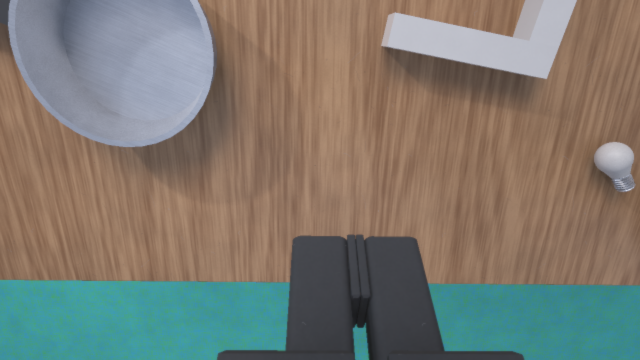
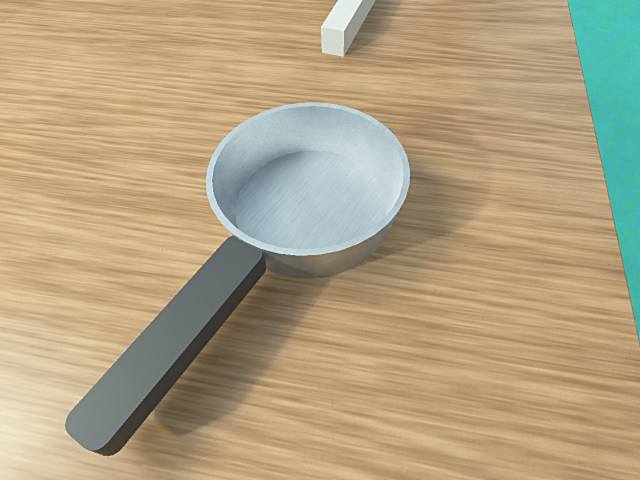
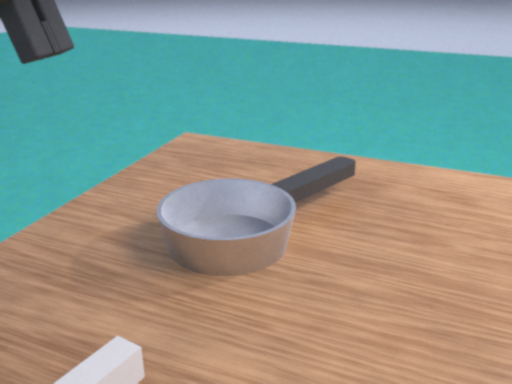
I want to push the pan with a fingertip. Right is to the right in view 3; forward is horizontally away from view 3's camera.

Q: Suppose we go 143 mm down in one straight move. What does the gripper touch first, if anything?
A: Nothing
